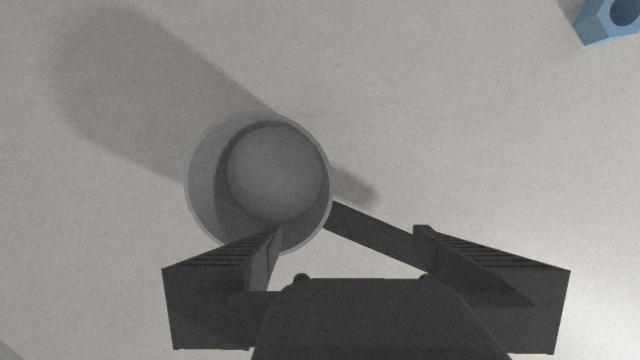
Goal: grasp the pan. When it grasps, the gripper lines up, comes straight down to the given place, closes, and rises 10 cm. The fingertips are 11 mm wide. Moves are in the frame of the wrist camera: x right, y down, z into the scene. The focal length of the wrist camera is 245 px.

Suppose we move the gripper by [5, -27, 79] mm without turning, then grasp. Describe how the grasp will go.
It's held firmly, and lifts cleanly.

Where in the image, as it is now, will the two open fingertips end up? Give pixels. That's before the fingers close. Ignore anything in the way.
[302, 183] and [383, 183]

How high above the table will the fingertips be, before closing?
44 mm

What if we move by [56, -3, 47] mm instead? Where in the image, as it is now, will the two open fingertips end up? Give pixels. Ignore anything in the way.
[369, 217] and [465, 217]

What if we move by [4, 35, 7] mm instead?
[290, 297] and [414, 298]

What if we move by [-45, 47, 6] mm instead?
[202, 320] and [325, 321]

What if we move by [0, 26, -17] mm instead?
[275, 301] and [426, 303]

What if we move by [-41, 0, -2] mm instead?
[202, 237] and [334, 237]

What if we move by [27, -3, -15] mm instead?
[335, 237] and [483, 237]

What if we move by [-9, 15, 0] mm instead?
[265, 265] and [395, 265]

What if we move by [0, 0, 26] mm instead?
[287, 227] and [396, 227]
